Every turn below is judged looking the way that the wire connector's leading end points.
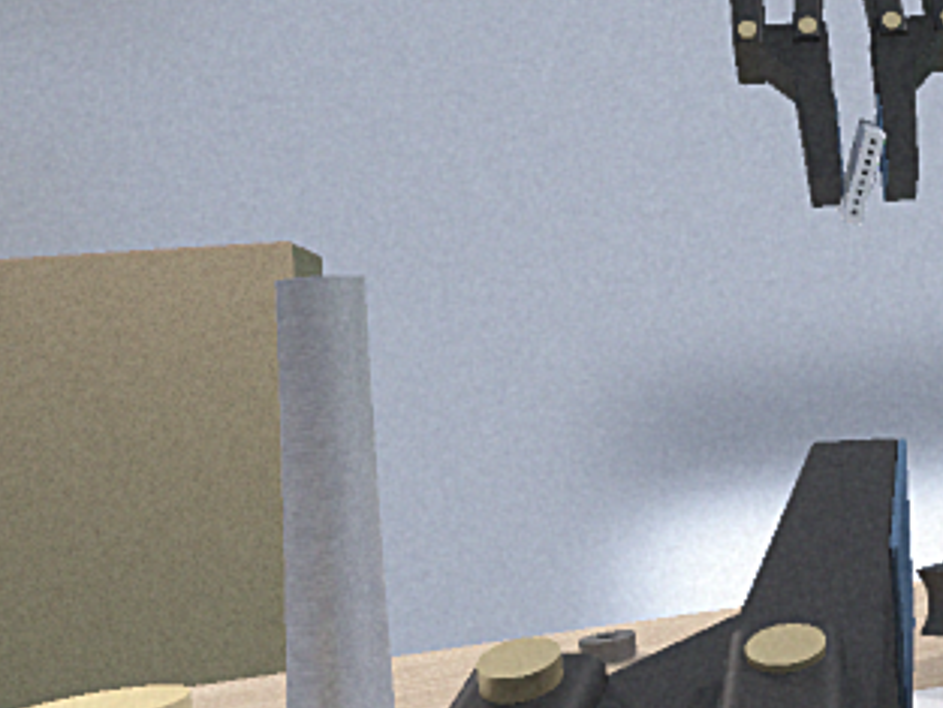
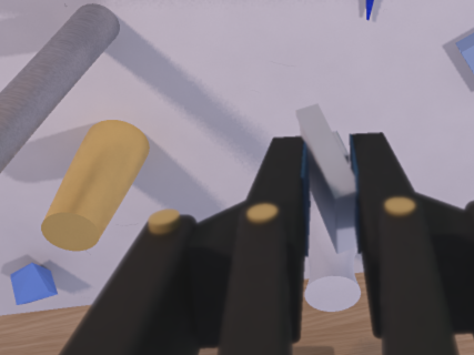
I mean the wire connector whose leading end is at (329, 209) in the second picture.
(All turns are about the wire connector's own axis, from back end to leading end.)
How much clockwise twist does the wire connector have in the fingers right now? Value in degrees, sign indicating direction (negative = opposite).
-19
